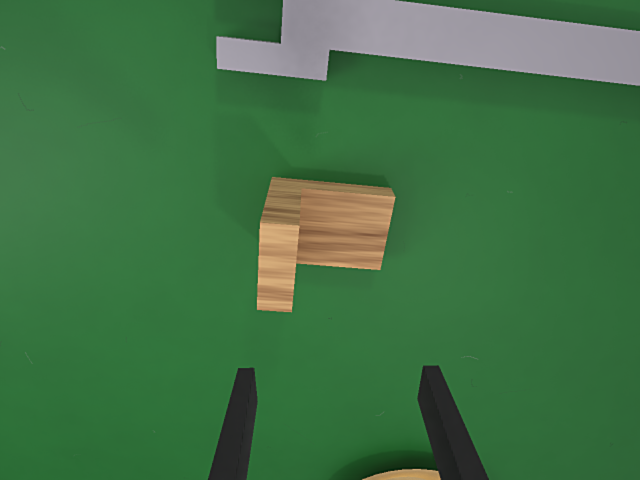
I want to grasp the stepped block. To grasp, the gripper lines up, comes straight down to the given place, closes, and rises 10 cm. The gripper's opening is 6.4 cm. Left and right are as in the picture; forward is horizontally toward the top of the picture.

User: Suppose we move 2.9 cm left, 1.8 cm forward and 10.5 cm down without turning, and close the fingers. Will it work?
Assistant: Yes

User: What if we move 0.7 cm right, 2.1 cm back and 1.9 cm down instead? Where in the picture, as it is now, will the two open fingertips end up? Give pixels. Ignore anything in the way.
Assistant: (279, 385) and (419, 383)

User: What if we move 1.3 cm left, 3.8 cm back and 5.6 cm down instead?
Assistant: (249, 354) and (363, 352)

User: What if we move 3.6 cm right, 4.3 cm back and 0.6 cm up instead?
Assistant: (346, 466) and (494, 463)

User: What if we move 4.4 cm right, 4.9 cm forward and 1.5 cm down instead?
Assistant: (372, 256) and (545, 255)
